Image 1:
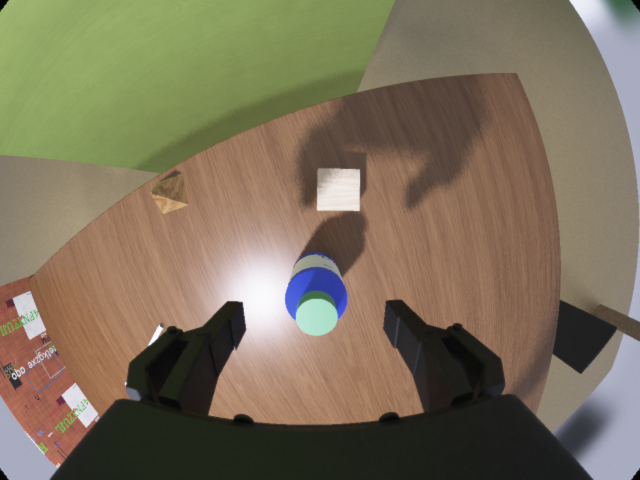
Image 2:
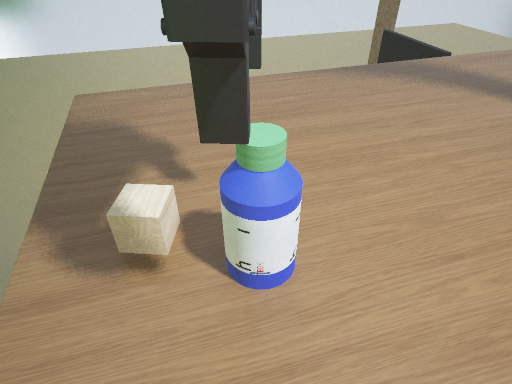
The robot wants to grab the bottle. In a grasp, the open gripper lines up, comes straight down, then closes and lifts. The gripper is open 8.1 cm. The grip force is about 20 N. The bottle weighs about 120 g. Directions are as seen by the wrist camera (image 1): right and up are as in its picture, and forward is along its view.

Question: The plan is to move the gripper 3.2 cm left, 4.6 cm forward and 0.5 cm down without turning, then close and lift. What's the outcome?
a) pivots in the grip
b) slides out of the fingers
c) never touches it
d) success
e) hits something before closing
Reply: e

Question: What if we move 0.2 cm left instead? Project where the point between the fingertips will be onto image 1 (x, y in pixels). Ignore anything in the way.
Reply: [311, 317]

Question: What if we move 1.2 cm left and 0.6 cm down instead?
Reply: [293, 326]

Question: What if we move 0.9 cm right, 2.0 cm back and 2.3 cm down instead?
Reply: [332, 369]

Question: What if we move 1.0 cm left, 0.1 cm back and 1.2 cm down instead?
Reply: [296, 336]

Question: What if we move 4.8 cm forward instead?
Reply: [315, 298]

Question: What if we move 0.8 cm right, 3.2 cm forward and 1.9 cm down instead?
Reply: [327, 328]

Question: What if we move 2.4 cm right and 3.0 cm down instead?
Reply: [354, 362]

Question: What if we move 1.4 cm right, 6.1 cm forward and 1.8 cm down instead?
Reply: [333, 315]
